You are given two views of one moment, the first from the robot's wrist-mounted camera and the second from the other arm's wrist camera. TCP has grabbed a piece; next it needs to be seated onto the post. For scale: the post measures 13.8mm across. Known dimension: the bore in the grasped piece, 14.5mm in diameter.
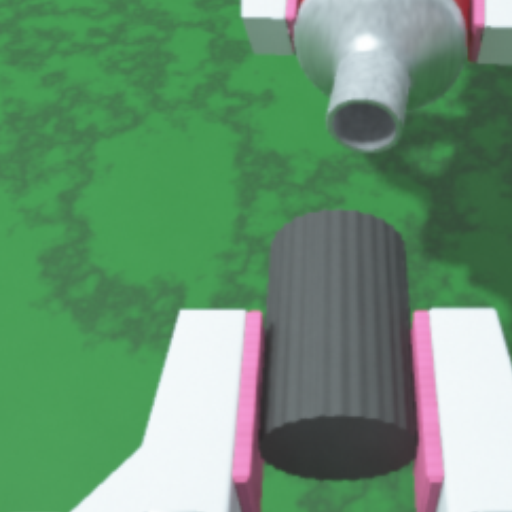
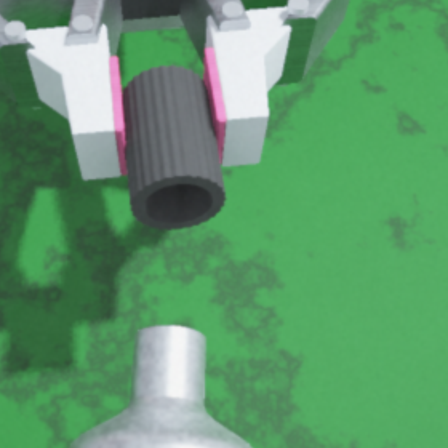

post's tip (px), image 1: (364, 126)
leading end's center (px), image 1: (338, 250)
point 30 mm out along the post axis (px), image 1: (338, 265)
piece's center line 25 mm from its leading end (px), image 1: (338, 417)
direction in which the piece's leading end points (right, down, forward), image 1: [0.00, -0.69, 0.72]
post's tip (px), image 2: (170, 336)
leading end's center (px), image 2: (178, 204)
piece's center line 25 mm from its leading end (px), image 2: (166, 112)
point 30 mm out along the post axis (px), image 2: (177, 202)
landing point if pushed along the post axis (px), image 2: (171, 334)
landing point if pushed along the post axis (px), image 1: (362, 119)
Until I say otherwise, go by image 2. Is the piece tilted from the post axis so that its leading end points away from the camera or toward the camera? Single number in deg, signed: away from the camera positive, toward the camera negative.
-3
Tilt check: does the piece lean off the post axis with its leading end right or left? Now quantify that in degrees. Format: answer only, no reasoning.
right, 9°
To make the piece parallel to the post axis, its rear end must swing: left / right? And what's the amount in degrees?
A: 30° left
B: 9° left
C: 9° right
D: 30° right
C
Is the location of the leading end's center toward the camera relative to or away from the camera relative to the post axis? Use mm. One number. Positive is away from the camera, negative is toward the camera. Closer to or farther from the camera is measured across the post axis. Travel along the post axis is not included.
-1.6
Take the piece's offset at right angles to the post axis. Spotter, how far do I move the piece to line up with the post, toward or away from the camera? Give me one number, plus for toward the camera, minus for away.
-1.6 mm
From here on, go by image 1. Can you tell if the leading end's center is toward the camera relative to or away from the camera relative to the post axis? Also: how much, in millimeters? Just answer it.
toward, 1.6 mm
